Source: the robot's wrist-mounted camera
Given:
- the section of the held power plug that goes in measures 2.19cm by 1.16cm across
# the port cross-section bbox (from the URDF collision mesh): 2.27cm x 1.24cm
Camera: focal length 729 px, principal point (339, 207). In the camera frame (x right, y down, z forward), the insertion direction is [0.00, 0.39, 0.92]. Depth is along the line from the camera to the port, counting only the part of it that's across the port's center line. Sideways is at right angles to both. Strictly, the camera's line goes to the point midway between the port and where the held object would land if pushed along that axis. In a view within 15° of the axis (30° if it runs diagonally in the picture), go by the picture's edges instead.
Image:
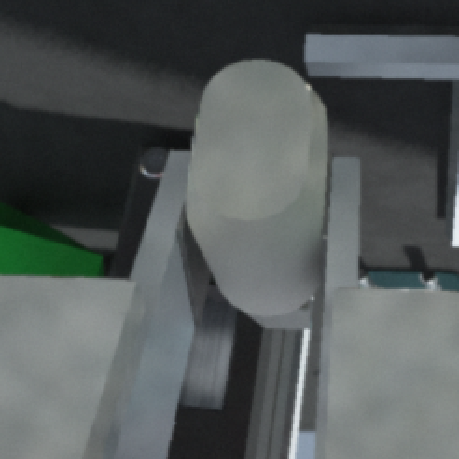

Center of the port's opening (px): (198, 343)
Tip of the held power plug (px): (277, 259)
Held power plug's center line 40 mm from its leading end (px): (253, 138)
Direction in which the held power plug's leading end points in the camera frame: [-0.01, 0.39, 0.92]
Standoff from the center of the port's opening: 26.6 mm
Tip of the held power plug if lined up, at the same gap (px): (168, 306)
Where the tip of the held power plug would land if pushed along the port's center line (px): (288, 304)
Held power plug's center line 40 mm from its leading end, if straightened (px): (249, 138)

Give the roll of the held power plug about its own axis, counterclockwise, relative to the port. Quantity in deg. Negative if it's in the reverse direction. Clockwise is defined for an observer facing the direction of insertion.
4

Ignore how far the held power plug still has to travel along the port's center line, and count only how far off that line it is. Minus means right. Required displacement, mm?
18.1 mm

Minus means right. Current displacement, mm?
-18.1 mm
